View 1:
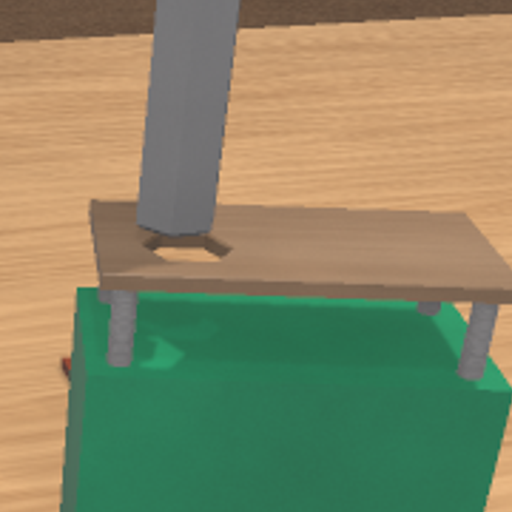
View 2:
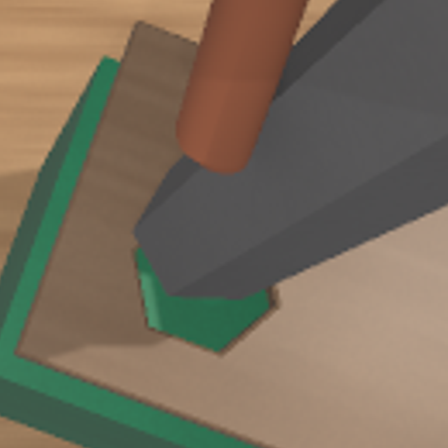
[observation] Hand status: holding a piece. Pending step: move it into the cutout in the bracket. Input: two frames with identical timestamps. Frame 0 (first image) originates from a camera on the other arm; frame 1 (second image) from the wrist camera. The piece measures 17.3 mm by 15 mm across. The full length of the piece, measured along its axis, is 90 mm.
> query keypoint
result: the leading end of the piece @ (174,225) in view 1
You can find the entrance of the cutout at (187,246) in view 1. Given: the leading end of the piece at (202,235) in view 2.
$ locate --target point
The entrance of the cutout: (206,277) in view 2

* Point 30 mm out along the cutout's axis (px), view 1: (205,96)
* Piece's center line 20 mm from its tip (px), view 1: (185,127)
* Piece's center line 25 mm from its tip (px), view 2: (261,194)
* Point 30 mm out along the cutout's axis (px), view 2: (279,236)
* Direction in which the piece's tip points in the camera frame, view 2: [-0.08, 0.15, 0.99]
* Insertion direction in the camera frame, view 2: [-0.08, 0.15, 0.99]
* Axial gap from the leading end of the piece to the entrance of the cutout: 2.8 mm
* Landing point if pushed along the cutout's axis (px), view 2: (197,239)
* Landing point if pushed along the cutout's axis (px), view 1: (173,238)

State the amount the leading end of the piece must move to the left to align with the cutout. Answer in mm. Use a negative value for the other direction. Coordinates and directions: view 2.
-1.0

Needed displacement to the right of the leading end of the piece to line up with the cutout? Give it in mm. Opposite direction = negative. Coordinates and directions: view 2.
1.0

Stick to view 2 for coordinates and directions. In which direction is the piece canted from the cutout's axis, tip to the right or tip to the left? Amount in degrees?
0°

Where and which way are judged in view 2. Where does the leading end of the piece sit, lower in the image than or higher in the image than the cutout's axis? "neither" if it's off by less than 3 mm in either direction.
Higher

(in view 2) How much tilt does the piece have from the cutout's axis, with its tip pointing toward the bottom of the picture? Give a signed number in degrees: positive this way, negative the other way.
0

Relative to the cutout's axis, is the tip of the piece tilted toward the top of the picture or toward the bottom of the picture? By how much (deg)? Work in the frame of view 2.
0°

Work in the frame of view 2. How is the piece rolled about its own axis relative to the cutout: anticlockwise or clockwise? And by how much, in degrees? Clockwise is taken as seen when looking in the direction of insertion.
19° anticlockwise

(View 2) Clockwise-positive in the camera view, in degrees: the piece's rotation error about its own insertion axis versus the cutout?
-19°

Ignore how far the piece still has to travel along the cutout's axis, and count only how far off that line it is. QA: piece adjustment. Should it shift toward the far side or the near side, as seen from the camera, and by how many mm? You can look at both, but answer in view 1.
Near side, 3.5 mm

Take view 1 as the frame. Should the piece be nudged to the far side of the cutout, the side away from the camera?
No

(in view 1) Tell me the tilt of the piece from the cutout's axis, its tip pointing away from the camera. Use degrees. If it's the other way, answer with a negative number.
0

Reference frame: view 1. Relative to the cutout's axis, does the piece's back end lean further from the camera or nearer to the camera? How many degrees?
0°
